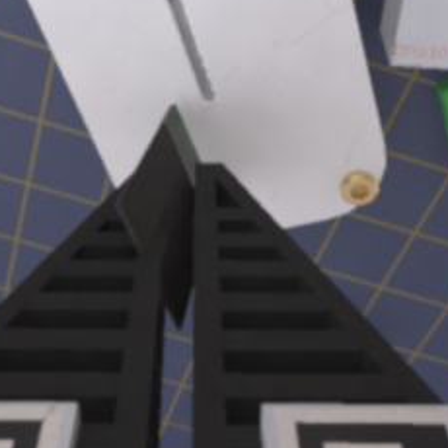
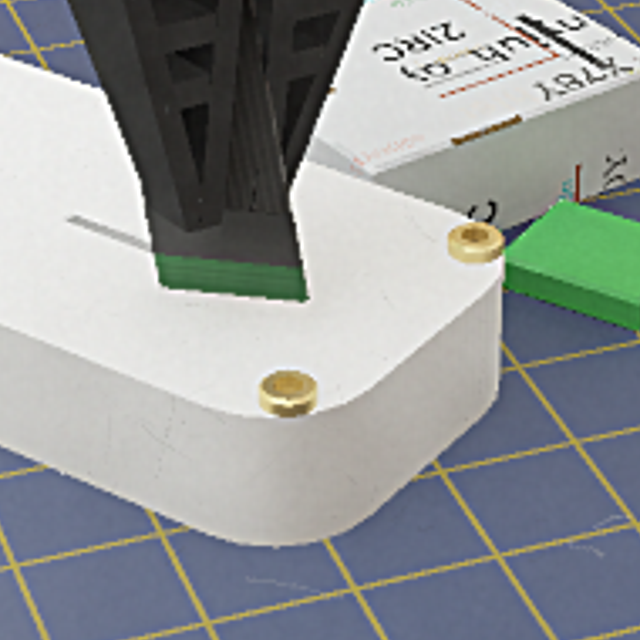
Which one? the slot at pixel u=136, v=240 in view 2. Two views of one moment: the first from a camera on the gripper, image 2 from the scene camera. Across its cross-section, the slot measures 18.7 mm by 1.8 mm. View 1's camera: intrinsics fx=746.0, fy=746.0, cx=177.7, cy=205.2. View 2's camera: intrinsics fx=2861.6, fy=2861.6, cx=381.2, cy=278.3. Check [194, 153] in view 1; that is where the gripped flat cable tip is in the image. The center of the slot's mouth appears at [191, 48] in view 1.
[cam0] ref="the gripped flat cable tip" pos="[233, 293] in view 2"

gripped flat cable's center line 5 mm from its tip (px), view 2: [225, 250]
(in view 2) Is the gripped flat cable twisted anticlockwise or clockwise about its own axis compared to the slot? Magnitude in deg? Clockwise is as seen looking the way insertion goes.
6° anticlockwise
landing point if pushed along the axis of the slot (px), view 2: [234, 308]
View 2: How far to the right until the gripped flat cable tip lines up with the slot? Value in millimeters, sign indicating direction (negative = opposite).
-10
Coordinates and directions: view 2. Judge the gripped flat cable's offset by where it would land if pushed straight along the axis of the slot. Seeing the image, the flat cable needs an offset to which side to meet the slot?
The left
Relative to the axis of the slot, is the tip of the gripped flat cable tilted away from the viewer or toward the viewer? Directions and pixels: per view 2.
toward
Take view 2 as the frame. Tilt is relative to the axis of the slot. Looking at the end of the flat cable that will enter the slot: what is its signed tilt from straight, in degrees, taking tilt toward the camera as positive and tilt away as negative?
8°
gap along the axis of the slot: 2 mm
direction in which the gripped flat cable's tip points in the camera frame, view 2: [0.15, 0.89, 0.42]
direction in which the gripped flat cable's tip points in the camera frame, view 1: [0.16, -0.41, 0.90]
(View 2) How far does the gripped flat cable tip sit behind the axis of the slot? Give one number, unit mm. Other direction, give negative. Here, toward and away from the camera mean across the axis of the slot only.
-14
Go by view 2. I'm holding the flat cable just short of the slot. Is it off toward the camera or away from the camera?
It's off toward the camera.
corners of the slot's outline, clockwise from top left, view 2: [64, 218], [74, 212], [210, 262], [200, 269]
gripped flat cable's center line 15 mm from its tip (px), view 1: [180, 189]
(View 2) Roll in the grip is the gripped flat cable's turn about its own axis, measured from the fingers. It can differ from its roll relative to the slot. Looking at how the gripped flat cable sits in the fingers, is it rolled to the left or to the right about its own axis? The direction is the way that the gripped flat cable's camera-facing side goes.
right
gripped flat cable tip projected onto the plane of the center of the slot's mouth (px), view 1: [195, 147]
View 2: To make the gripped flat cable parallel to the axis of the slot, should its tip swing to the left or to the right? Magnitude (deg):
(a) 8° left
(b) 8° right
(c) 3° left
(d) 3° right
a
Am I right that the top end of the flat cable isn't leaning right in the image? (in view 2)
Yes
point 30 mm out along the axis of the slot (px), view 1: [168, 151]
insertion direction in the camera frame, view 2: [0.00, 0.85, 0.53]
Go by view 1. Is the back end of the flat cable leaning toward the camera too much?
Yes
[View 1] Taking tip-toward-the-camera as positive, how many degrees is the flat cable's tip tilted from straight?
-10 degrees
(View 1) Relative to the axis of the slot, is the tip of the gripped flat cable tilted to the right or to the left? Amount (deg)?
5° right
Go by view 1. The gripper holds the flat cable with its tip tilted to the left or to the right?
The tip is tilted to the right.
